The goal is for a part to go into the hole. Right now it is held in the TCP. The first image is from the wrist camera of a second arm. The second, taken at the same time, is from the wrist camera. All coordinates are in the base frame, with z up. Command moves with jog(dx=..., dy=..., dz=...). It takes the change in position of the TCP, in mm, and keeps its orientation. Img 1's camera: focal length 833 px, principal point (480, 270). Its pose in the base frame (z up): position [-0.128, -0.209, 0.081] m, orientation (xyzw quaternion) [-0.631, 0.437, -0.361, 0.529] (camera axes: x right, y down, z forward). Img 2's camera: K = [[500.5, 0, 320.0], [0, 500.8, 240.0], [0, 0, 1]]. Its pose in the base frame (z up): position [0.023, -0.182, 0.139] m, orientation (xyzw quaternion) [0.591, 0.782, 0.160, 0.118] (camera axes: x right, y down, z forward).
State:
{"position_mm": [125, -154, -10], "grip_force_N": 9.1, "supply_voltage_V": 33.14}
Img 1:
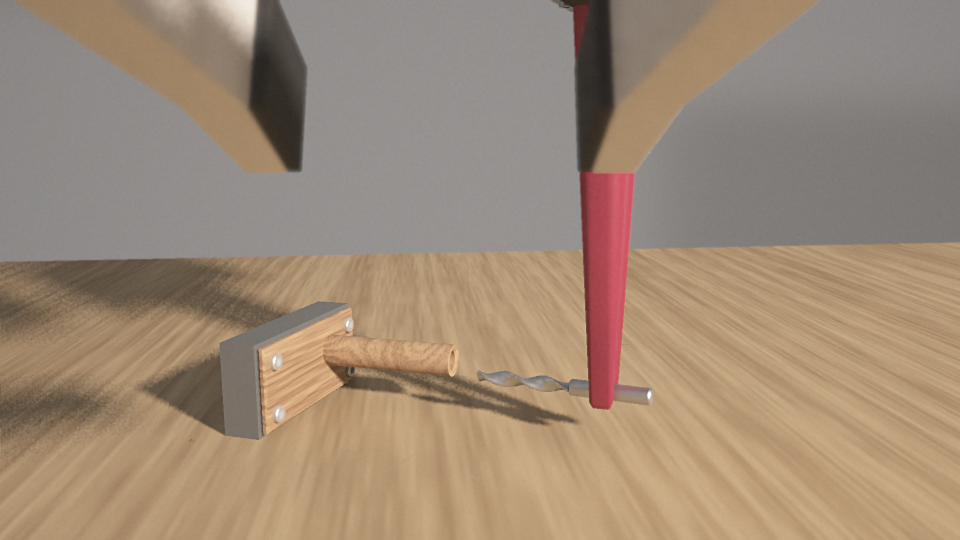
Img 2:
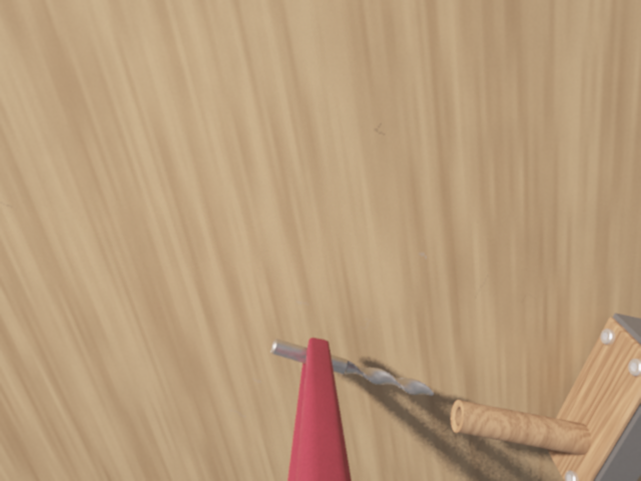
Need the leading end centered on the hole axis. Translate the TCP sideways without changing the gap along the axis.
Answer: jog(dx=6, dy=0, dz=3)

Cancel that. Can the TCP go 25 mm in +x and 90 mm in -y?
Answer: jog(dx=25, dy=-90, dz=0)
